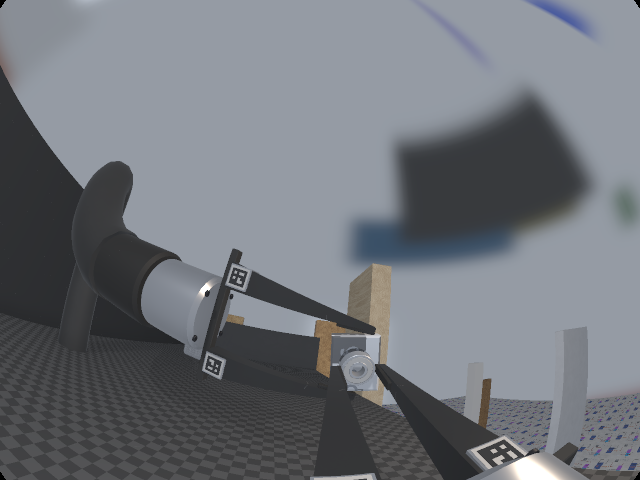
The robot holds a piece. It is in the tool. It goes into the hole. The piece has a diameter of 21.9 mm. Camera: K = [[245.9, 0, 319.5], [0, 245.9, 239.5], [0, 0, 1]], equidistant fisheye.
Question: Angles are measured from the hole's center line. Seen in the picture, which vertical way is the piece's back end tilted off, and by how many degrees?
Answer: Down, 10°
